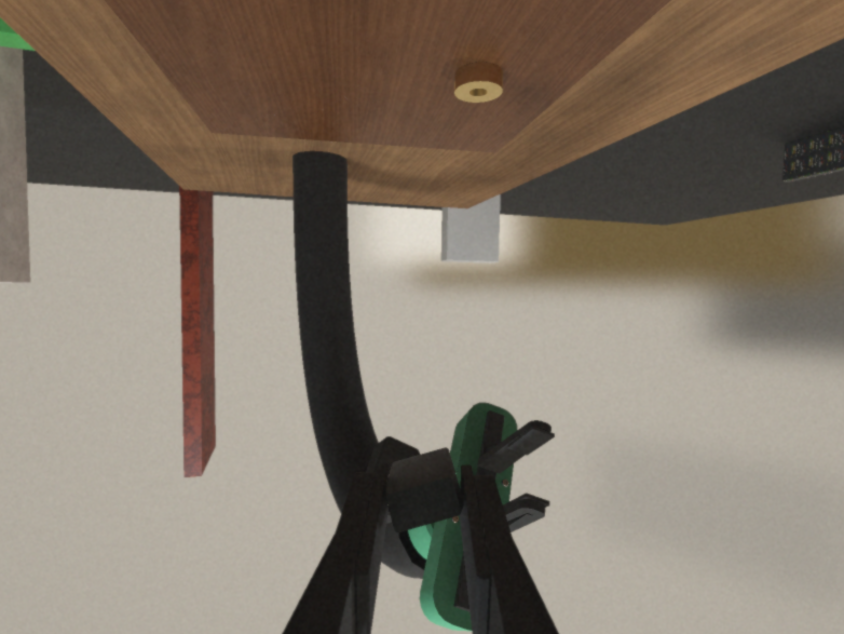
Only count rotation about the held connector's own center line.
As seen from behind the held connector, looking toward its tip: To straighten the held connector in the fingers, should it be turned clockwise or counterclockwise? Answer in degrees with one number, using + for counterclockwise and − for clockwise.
-16.6

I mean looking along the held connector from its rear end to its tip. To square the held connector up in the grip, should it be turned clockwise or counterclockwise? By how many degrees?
clockwise, 16.6°

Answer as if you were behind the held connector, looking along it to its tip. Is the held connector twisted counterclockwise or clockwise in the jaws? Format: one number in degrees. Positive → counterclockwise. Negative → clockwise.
+16.6

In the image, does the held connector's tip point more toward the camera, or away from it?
away
